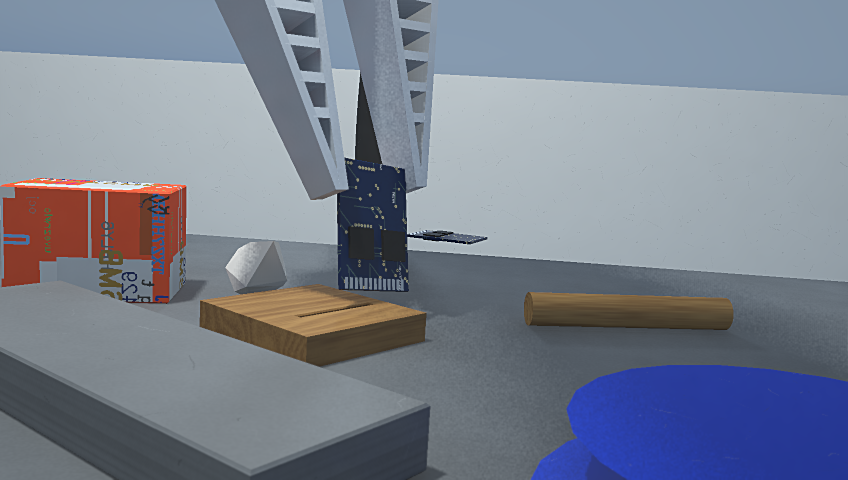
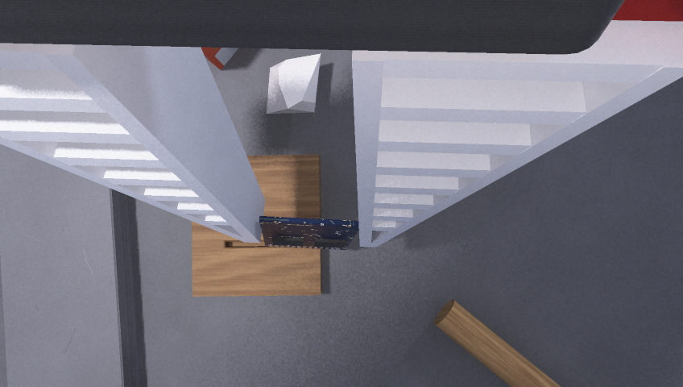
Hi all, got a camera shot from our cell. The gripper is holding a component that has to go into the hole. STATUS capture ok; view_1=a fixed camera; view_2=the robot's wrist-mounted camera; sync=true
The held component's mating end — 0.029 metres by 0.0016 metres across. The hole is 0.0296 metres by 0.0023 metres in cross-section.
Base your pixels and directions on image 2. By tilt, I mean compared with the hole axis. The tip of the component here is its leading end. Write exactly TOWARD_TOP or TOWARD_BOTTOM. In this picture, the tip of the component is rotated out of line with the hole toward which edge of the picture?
TOWARD_BOTTOM

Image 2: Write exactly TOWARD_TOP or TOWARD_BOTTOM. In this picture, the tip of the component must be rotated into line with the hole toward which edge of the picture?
TOWARD_TOP

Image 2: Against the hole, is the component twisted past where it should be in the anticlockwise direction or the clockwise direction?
clockwise

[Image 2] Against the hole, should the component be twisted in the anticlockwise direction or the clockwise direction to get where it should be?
anticlockwise

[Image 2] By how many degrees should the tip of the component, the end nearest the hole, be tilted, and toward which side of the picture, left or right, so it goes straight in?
7.8° to the right

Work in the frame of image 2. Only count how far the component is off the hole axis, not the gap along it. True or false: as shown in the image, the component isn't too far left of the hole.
True

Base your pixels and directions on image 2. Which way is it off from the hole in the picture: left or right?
Right

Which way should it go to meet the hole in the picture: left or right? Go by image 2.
Left
